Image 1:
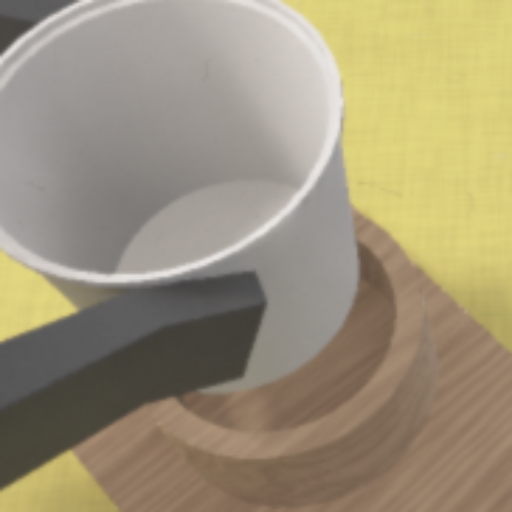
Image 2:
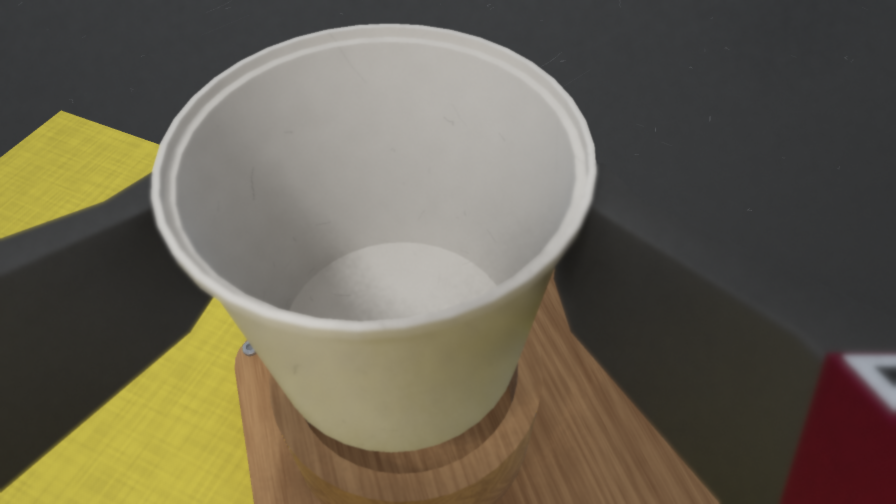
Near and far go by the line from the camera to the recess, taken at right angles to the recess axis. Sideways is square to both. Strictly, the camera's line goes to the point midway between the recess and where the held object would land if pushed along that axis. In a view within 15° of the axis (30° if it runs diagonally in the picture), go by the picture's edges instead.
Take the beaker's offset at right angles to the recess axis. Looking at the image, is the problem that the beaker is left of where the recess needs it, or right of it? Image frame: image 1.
It's left of it.
